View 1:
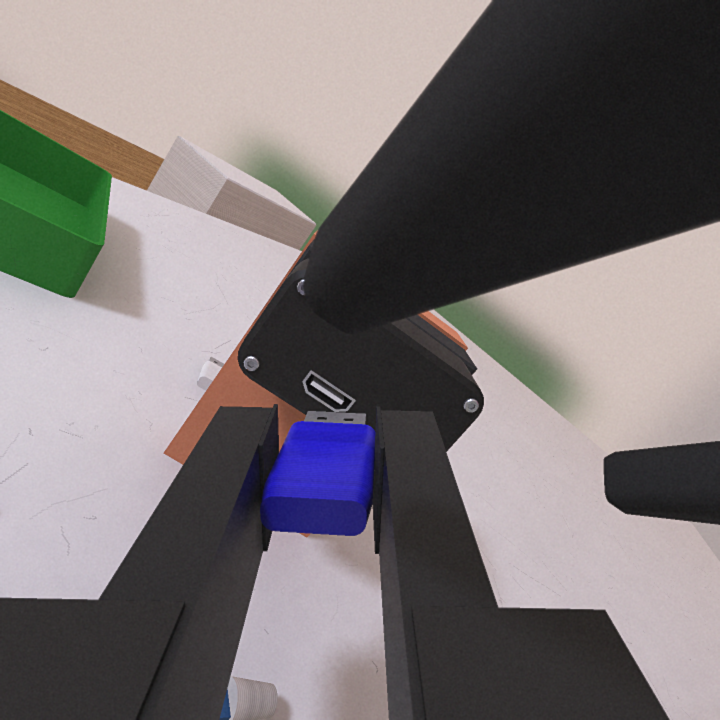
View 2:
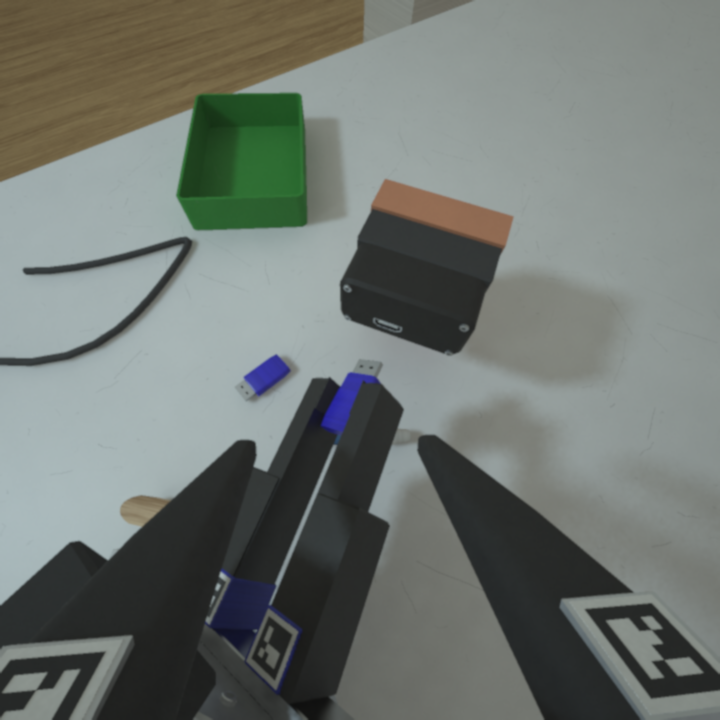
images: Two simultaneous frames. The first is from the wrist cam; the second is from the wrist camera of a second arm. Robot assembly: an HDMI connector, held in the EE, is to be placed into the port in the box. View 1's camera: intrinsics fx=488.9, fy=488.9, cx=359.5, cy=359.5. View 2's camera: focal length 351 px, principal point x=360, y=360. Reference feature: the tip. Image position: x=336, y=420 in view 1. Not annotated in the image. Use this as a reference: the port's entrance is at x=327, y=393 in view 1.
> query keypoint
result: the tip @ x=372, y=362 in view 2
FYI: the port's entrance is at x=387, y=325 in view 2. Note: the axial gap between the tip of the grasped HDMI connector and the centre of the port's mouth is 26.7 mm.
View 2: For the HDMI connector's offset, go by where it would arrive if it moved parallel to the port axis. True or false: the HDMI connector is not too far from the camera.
True
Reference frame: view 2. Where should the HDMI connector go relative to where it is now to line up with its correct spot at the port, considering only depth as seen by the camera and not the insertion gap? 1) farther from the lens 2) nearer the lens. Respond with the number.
1
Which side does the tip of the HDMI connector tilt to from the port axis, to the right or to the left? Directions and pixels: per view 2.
Right
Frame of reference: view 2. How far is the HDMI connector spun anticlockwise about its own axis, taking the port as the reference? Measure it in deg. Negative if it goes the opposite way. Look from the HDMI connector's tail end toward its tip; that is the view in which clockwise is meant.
35
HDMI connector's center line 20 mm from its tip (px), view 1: x=326, y=460
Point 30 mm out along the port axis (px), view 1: x=319, y=443
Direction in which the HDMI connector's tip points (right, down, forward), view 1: [0.06, -0.29, 0.96]
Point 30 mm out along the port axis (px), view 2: x=367, y=372
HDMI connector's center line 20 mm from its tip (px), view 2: x=354, y=396
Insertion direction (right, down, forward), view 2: [0.36, -0.84, 0.41]
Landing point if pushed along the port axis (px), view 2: x=389, y=320
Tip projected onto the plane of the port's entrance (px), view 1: x=340, y=379
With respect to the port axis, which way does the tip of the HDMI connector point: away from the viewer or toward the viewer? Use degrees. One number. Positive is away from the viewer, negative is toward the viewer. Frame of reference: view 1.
2
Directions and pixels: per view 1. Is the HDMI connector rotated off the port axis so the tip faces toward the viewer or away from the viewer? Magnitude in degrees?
2° away
